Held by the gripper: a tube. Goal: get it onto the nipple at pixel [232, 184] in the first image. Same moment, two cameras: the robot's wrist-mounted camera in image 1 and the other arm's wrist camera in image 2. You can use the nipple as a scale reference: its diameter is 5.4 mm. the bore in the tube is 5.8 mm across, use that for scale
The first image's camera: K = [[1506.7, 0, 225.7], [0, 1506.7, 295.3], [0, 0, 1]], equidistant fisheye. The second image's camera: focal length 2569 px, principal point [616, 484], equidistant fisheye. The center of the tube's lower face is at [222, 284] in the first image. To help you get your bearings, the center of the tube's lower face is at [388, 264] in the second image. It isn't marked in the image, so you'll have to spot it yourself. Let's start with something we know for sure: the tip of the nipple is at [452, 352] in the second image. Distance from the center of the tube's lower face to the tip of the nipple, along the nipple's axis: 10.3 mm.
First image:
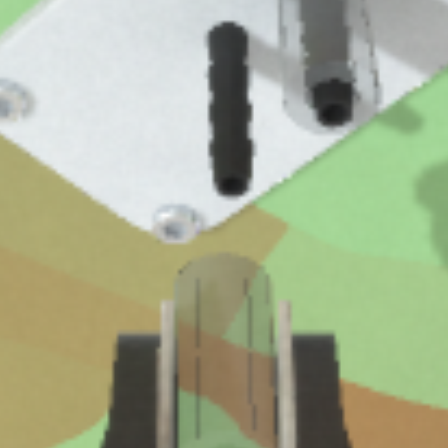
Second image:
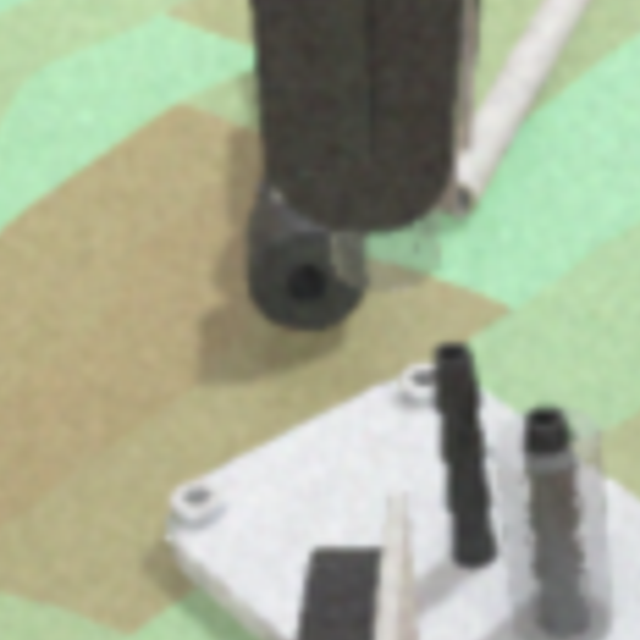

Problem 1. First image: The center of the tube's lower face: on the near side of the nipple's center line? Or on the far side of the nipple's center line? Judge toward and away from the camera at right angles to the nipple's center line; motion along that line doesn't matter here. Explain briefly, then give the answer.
The first image: leading end at [222, 284], nipple at [232, 184]
The second image: leading end at [388, 264], nipple at [452, 352]
Let g be the gap along the axis, d the offset away from the first image's camera, and s the offset to the right in the first image
s ≈ -1.5 mm
In the first image it looks 11.3 mm out along the axis: 0.69 g + 0.73 d = 11.3
In the second image it looks -5.5 mm across the axis (right is positive): -0.99 d - 0.16 s = -5.5
Solving: g = 10.2 mm, d = 5.8 mm
So: Far side

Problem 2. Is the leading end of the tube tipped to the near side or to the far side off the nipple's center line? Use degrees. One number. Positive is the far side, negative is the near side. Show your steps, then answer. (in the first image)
Leading end at [222, 284]
20 mm back along its center line: [226, 424]
If it were straight, that would be at [226, 424]
The difference has a component of 0.0 px to the near side
At about 5.78 px/mm, that's 0.0 / 5.78 = 0.0 mm
Its rear end leans asin(0.0 / 20) = 0° that way
So: 0

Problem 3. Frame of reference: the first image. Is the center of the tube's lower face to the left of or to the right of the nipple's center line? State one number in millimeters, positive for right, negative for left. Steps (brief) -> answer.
Leading end at [222, 284], nipple at [232, 184]
Gap along the axis ≈ 10.3 mm
Pushed straight on, it lands at [221, 220]
Its miss has a component of 12.5 px left
Scale that way ≈ 8.54 px/mm
Offset = 12.5 / 8.54 = 1.5 mm
So: -1.5

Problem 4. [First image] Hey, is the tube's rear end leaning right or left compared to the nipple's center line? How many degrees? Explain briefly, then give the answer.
Leading end at [222, 284]
20 mm back along its center line: [226, 424]
If it were straight, that would be at [226, 424]
The difference has a component of 0.0 px left
At about 9.51 px/mm, that's 0.0 / 9.51 = 0.0 mm
Its rear end leans asin(0.0 / 20) = 0° that way
So: 0°
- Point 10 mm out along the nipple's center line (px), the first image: [234, 246]
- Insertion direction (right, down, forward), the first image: [-0.02, -0.74, 0.67]
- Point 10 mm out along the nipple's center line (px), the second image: [443, 273]
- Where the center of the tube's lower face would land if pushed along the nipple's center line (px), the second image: [399, 345]
